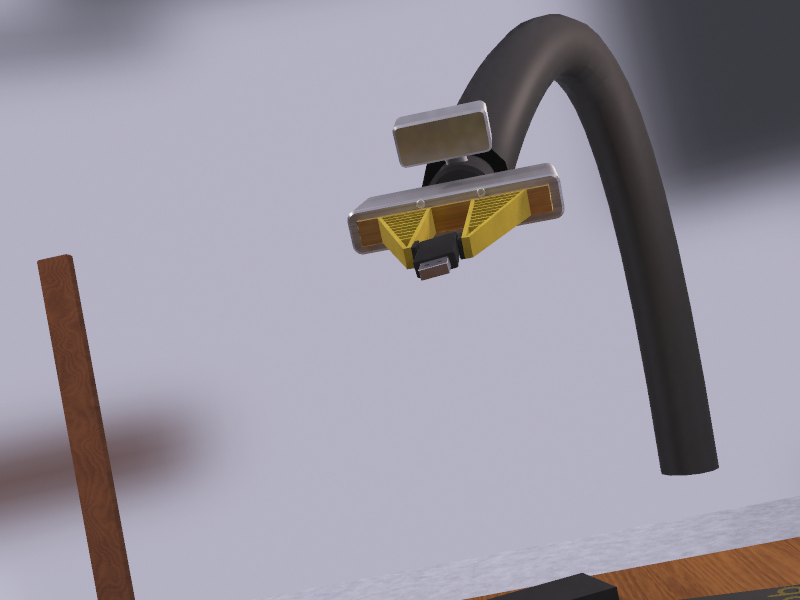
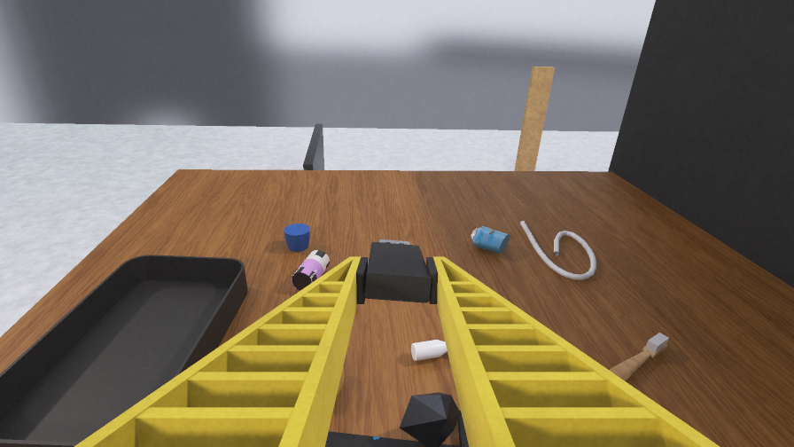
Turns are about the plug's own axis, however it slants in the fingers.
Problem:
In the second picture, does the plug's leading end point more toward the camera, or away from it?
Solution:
Away

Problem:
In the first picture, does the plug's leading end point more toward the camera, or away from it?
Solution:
Toward

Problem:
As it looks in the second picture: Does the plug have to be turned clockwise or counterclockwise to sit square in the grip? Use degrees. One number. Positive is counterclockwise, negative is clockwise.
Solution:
5

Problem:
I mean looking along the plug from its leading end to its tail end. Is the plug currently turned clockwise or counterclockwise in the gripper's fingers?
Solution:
Counterclockwise

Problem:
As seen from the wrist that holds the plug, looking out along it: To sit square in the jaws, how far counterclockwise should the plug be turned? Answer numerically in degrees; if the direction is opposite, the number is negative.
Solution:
5
